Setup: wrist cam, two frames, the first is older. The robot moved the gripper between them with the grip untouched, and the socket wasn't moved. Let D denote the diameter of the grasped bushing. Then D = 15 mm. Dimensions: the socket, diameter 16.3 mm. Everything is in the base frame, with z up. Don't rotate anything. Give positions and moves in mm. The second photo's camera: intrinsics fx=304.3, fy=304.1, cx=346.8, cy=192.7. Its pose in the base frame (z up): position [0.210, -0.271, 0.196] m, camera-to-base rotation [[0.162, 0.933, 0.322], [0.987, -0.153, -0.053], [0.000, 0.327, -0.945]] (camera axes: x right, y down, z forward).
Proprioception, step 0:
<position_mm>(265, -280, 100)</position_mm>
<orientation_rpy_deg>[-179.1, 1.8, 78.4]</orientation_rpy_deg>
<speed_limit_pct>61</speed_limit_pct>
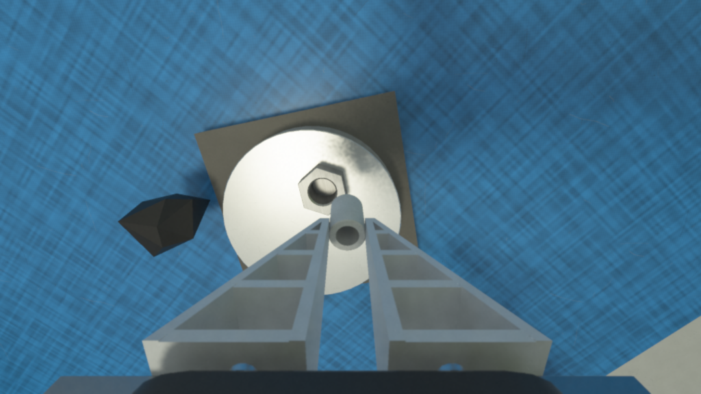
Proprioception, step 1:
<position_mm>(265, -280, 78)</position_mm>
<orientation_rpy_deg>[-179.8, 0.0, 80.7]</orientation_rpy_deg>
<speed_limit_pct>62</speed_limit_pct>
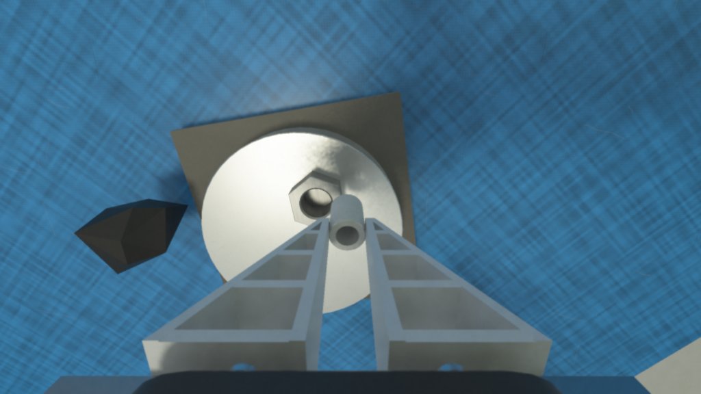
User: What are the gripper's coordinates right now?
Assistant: (265, -280, 78)
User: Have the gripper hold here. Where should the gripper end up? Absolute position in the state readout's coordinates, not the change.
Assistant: (265, -280, 78)
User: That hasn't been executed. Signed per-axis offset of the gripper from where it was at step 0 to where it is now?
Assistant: (0, 0, -22)
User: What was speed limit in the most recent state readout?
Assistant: 62%
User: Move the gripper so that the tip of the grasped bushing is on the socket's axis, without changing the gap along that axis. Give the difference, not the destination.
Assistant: (2, -17, 0)
